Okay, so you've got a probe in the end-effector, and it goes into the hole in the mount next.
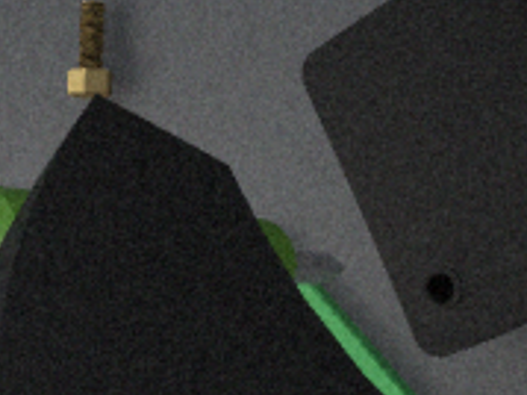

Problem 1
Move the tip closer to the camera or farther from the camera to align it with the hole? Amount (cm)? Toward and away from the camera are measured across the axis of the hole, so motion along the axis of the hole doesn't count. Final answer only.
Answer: Farther, 0.11 cm
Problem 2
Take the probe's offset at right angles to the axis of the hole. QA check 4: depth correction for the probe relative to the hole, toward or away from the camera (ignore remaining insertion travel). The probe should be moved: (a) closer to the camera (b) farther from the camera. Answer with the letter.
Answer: b
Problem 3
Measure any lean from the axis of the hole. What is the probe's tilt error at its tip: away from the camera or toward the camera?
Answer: The tip is off by 4° away from the camera.
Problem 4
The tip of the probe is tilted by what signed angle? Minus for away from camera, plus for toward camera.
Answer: -4°
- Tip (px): (342, 268)
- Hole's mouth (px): (439, 288)
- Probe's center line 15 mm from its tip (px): (300, 267)
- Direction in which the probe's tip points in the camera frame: [0.58, 0.02, 0.82]
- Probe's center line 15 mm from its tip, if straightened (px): (293, 272)
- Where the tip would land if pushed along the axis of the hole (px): (440, 259)
